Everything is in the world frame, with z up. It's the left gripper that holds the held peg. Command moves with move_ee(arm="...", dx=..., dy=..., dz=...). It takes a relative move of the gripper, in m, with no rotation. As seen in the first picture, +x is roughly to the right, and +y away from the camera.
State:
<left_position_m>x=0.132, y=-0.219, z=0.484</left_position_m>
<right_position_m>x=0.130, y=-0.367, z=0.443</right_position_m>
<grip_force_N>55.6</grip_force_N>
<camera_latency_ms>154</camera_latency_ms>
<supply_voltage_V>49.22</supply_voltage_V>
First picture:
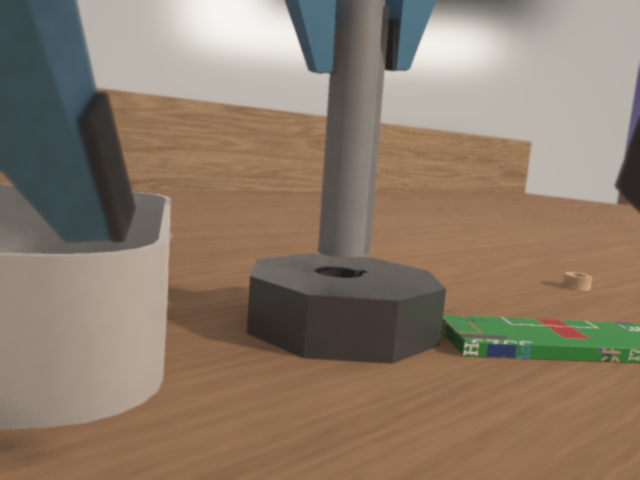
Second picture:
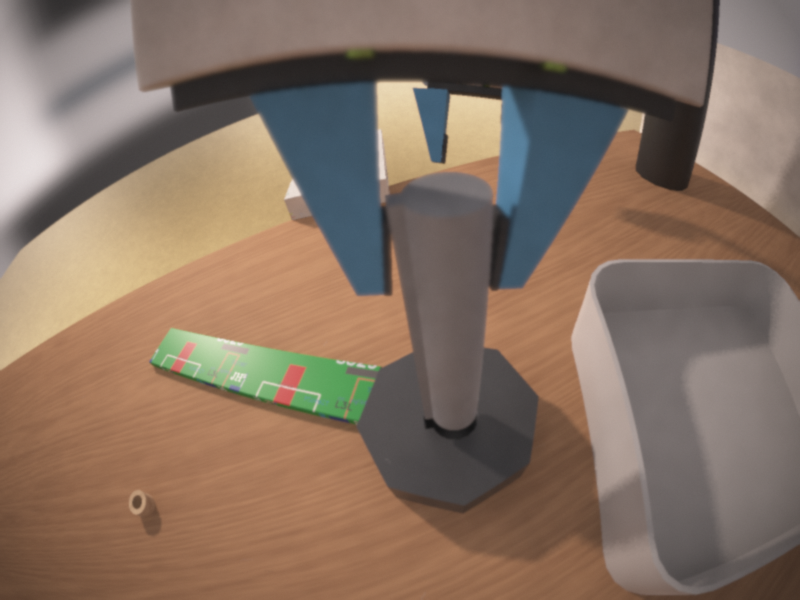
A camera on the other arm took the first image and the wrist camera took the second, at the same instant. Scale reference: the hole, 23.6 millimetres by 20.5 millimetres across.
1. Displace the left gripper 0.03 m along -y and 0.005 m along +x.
move_ee(arm="left", dx=0.005, dy=-0.030, dz=0.000)
